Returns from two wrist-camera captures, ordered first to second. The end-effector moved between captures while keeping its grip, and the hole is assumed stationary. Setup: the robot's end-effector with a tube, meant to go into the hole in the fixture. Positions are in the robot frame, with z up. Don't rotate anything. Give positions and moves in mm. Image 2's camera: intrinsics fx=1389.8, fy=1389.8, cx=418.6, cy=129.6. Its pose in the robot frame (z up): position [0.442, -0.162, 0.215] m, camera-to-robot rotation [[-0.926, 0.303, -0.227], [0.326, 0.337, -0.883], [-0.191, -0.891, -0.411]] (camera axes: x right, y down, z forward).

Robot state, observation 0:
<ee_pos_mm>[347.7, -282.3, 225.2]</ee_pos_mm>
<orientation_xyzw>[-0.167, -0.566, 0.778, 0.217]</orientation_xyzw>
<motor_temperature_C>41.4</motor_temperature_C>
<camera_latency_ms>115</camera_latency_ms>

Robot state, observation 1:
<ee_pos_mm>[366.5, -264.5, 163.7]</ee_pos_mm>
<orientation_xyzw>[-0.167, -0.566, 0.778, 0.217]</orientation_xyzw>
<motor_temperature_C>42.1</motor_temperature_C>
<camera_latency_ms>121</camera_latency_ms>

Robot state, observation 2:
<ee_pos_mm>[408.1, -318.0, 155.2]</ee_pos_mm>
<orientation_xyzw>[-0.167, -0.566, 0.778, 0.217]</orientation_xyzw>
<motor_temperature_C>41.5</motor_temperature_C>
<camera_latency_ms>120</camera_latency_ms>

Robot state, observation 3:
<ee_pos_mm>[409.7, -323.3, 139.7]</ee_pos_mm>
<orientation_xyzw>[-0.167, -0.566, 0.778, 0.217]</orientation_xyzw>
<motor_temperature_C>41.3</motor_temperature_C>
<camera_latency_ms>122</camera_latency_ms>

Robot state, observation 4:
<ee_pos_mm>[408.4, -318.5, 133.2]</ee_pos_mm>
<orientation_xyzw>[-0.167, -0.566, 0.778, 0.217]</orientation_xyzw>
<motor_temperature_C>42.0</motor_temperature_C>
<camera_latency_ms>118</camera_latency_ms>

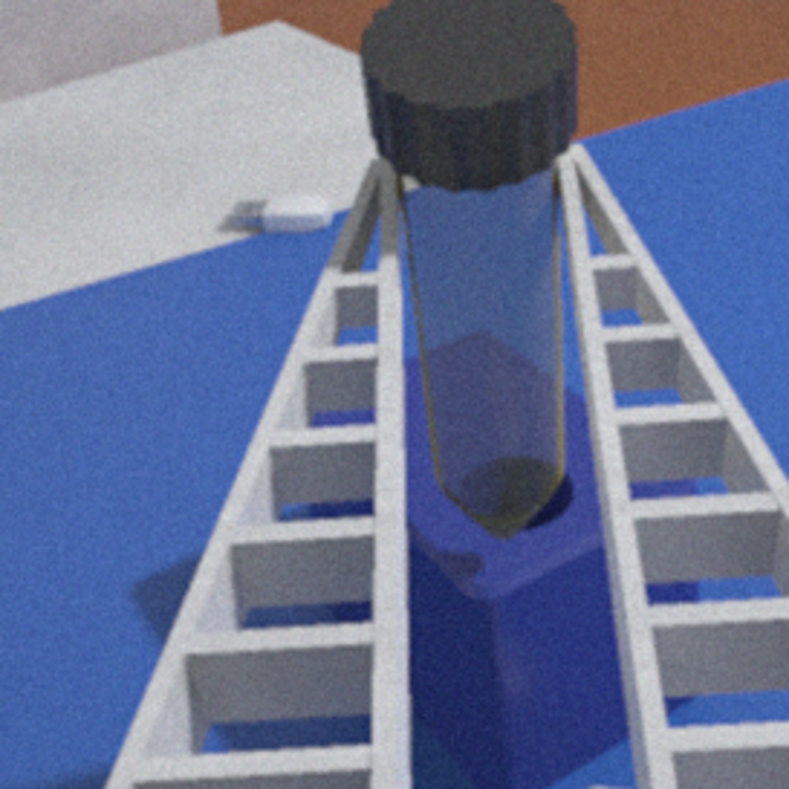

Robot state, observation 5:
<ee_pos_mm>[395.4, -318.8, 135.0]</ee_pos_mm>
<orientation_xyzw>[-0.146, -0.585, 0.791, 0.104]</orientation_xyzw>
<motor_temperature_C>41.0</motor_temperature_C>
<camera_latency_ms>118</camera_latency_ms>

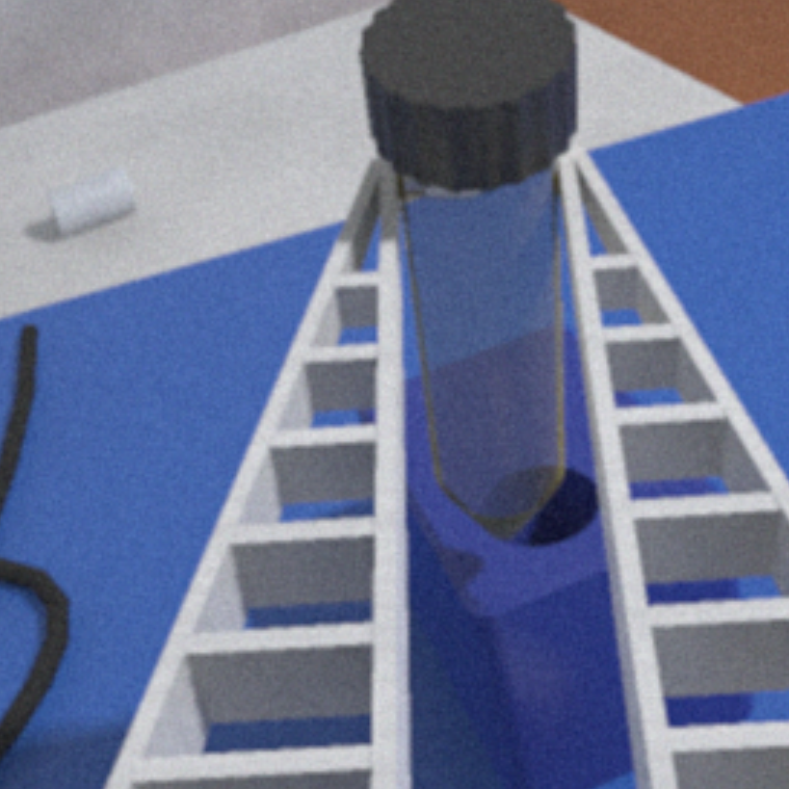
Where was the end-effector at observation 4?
[408.4, -318.5, 133.2]

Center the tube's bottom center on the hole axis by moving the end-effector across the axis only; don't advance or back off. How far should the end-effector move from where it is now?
[-10.6, -11.8, 0.0]

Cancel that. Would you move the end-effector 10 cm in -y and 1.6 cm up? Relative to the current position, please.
[0.0, -100.0, 16.0]
